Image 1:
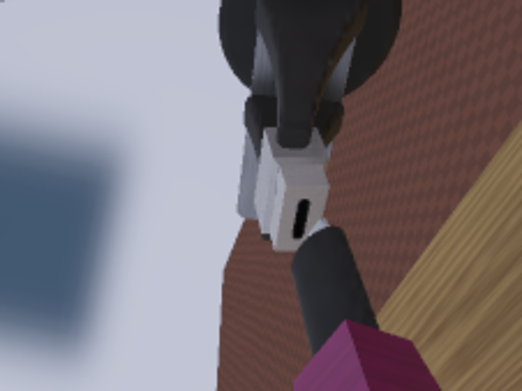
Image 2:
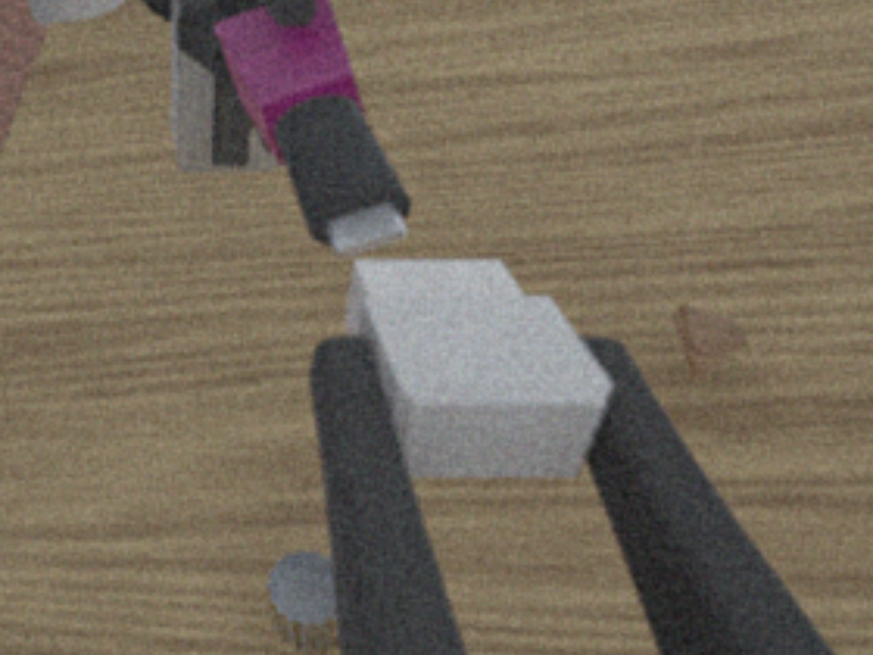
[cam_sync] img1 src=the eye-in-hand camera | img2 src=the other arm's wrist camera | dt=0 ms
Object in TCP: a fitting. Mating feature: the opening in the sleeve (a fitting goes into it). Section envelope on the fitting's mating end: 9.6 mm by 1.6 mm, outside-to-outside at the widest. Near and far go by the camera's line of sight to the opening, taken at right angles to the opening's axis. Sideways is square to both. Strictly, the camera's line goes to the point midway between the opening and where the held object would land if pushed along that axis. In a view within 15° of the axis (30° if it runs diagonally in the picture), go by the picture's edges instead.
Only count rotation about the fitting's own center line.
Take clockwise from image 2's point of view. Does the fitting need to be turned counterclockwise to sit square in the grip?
no

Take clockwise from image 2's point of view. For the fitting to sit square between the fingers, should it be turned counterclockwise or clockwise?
clockwise

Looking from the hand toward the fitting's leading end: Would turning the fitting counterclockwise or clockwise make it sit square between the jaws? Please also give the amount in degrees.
counterclockwise, 20°
